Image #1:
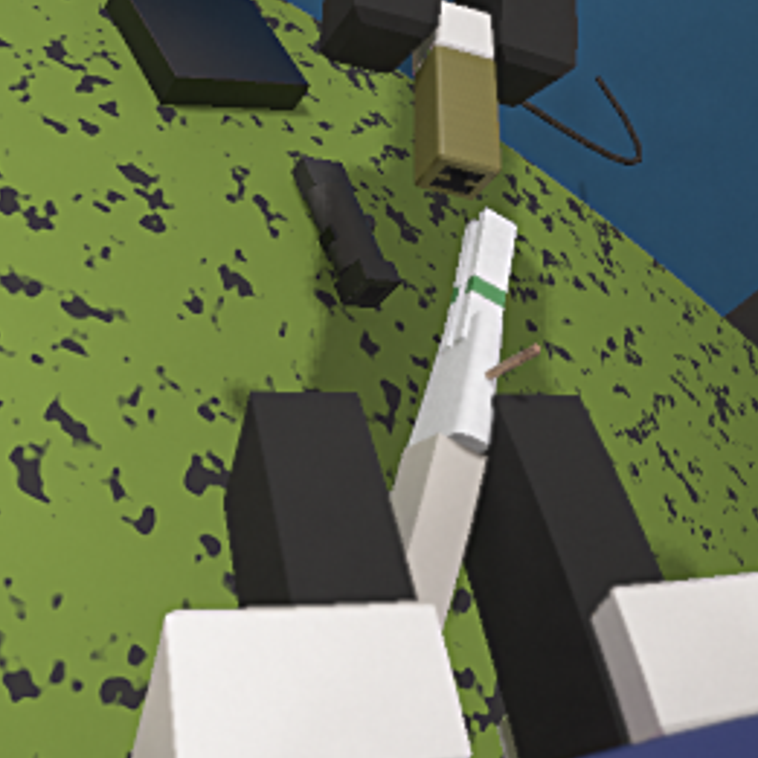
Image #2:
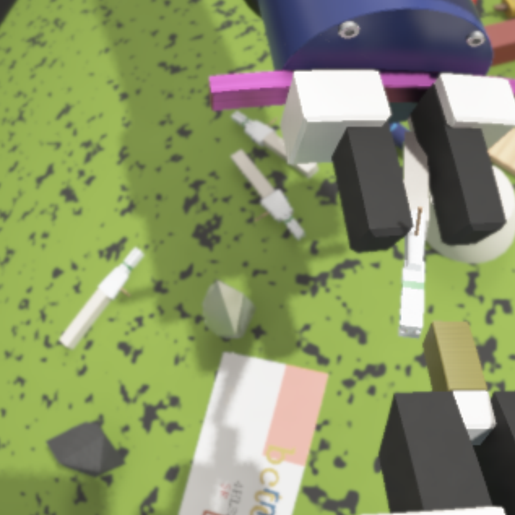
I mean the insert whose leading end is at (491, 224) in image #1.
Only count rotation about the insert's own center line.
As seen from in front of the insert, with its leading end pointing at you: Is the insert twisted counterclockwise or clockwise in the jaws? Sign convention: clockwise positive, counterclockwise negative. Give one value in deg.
-9
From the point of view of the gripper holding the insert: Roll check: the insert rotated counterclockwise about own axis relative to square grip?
no
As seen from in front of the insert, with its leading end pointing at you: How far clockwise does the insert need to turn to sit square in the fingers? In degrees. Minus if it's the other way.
9
